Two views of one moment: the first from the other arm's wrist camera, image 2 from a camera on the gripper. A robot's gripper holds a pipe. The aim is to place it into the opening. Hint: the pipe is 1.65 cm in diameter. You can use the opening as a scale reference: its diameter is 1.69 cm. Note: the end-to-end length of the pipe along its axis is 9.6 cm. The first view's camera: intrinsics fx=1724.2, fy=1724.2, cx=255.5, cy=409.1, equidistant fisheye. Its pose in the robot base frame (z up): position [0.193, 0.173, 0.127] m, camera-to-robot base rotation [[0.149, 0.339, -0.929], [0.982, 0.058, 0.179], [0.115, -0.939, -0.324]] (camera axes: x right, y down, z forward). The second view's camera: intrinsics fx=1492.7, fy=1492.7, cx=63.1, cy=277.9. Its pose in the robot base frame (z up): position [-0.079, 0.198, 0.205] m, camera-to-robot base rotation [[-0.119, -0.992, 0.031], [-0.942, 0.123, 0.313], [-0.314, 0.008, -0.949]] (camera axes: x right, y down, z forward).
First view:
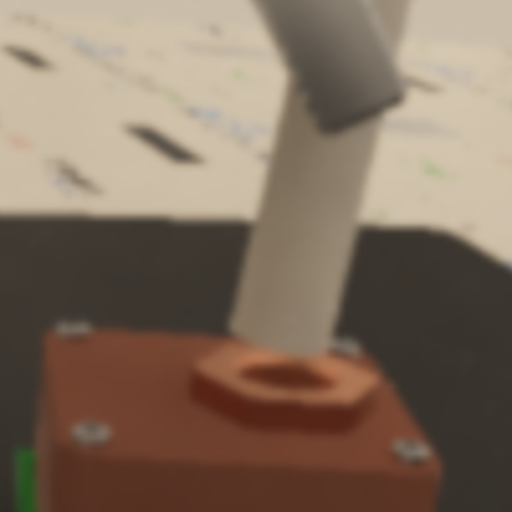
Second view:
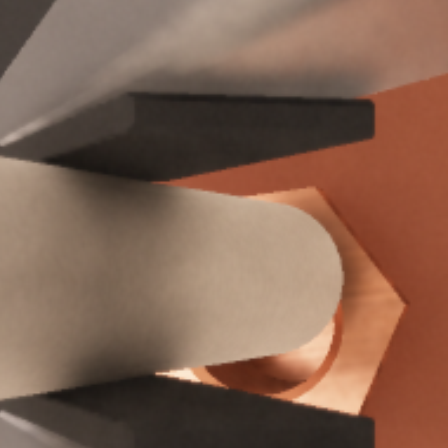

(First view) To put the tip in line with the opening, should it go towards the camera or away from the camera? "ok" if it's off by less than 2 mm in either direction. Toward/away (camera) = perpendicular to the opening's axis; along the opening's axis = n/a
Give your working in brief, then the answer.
Tip at (279, 337), opening at (287, 372)
Gap along the axis ≈ 7.5 mm
Pushed straight in, it lands at (273, 380)
Its miss has a component of 9.3 px towards the camera
Scale that way ≈ 1.8 px/mm
Offset = 9.3 / 1.8 = 5.2 mm
Answer: Away
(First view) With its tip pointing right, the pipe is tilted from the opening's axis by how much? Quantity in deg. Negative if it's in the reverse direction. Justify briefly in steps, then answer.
Tip at (279, 337)
30 mm back along its center line: (320, 164)
If it were straight, that would be at (301, 161)
The difference has a component of 19.1 px right
At about 6.18 px/mm, that's 19.1 / 6.18 = 3.1 mm
Its back end leans asin(3.1 / 30) = 6° that way, so its tip points left
Answer: -6
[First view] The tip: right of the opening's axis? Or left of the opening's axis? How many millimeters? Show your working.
Tip at (279, 337), opening at (287, 372)
Gap along the axis ≈ 7.5 mm
Pushed straight in, it lands at (273, 380)
Its miss has a component of 12.4 px left
Scale that way ≈ 5.91 px/mm
Offset = 12.4 / 5.91 = 2.1 mm
Answer: 2.1 mm left
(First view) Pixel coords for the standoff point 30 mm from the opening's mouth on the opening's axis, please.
(309, 201)
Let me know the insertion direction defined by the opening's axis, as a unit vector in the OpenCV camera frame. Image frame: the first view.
[-0.11, 0.94, 0.32]
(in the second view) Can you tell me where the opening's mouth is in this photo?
(257, 321)
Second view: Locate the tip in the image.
(267, 278)
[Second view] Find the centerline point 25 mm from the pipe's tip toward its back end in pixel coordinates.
(190, 278)
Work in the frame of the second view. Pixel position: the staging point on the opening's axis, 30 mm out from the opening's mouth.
(197, 333)
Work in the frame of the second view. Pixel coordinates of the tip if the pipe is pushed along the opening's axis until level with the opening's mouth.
(279, 278)
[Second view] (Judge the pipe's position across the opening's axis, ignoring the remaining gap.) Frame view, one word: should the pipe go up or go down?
down
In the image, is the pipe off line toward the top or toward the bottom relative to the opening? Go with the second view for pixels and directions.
Toward the top
